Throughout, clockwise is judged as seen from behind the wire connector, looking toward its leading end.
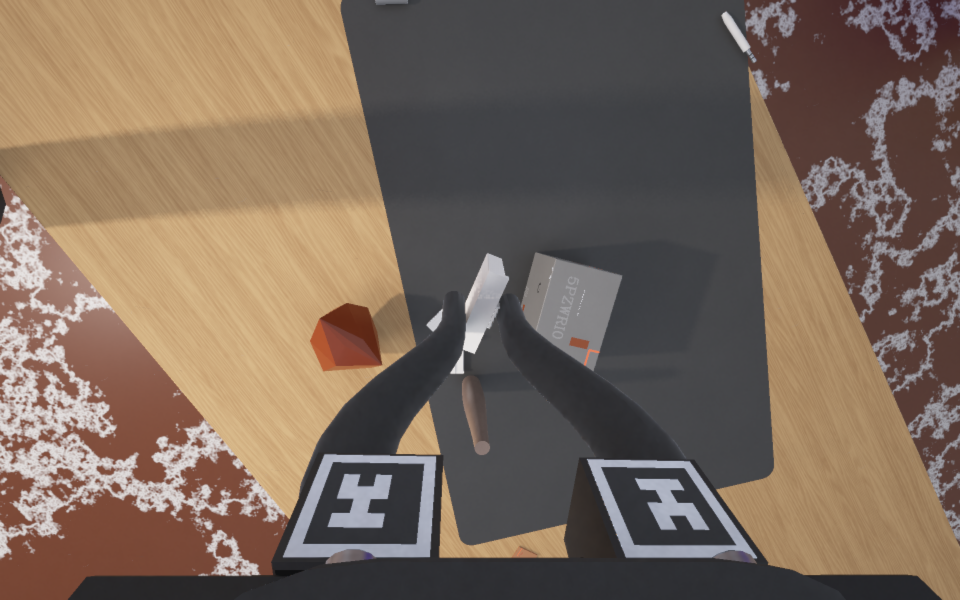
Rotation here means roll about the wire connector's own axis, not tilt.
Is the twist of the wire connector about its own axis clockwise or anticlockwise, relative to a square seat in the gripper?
Clockwise
